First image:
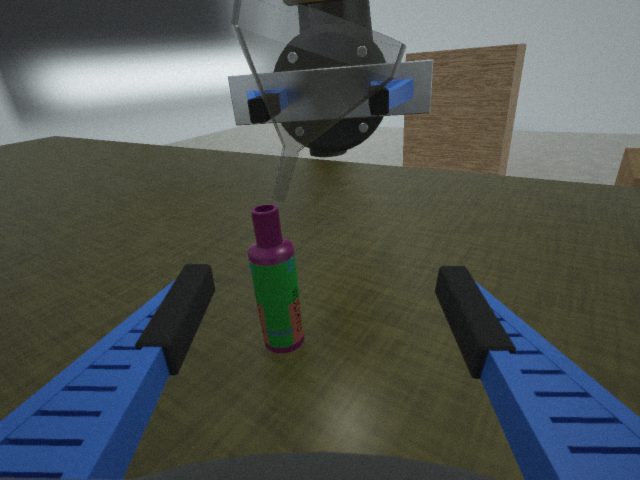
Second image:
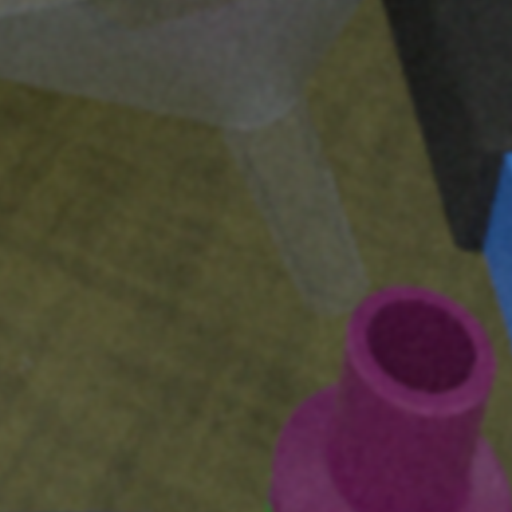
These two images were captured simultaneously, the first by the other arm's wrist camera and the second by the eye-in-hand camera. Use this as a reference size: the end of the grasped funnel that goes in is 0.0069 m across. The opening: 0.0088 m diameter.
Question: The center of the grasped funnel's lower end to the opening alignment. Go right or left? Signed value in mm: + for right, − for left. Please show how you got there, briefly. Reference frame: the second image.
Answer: Tip at (334, 286), opening at (420, 344)
Gap along the axis ≈ 4.7 mm
Pushed straight in, it lands at (328, 323)
Its miss has a component of 94.8 px left
Scale that way ≈ 12.68 px/mm
Offset = 94.8 / 12.68 = 7.5 mm
Final answer: 7.5
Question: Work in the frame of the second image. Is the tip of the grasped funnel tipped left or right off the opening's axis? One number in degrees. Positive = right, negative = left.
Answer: 20
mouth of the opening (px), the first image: (264, 208)
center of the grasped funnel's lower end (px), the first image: (278, 199)
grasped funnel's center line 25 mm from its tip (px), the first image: (292, 142)
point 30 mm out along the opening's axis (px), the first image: (253, 138)
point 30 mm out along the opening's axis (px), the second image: (476, 69)
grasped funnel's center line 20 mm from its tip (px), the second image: (263, 116)
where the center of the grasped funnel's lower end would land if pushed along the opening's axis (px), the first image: (279, 209)
